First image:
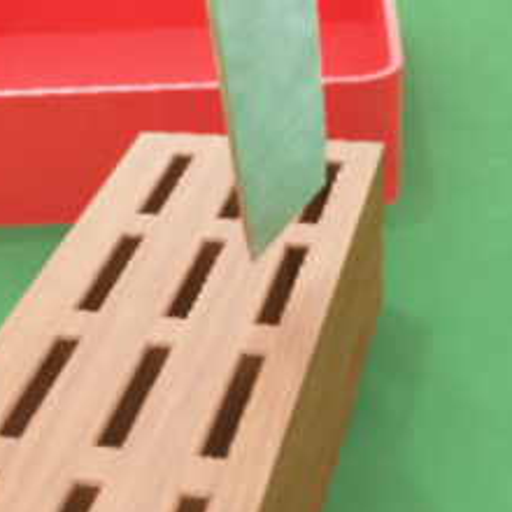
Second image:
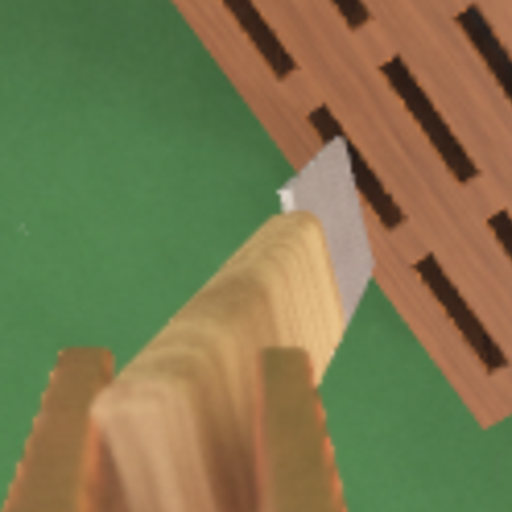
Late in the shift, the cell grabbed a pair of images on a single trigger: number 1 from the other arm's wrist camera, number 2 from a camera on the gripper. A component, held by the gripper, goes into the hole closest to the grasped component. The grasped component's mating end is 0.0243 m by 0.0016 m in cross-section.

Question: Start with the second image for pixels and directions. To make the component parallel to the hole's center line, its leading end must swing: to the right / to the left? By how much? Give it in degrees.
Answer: 6 degrees left
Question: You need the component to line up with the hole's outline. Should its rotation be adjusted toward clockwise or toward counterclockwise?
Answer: It should be adjusted toward counterclockwise.
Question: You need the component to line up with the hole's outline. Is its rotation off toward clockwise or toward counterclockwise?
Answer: It's off toward clockwise.
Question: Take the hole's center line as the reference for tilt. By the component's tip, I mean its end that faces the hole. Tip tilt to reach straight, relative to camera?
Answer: 9° toward the camera.
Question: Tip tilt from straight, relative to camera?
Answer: 9° away from the camera.
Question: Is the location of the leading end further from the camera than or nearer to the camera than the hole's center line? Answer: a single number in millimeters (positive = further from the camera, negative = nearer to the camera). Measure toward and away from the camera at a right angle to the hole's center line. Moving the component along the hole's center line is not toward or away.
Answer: 2.6
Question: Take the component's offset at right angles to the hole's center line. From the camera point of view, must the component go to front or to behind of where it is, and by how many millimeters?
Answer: To front, 2.6 mm
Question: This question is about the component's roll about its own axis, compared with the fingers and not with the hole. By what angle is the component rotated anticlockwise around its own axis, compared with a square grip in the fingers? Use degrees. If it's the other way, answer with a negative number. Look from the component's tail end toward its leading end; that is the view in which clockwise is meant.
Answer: 14
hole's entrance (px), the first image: [282, 281]
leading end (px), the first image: [289, 221]
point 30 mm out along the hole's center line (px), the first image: [272, 112]
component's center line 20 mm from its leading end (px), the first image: [277, 115]
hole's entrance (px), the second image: [356, 169]
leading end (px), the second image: [356, 200]
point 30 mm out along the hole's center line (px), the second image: [353, 223]
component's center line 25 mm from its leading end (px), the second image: [338, 227]
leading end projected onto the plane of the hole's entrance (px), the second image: [357, 182]
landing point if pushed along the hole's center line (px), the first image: [292, 275]
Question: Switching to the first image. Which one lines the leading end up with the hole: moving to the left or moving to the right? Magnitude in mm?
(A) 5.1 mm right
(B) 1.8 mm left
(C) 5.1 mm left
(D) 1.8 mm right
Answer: B
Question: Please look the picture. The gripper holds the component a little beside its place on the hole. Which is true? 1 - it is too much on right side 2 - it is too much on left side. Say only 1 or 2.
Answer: 1
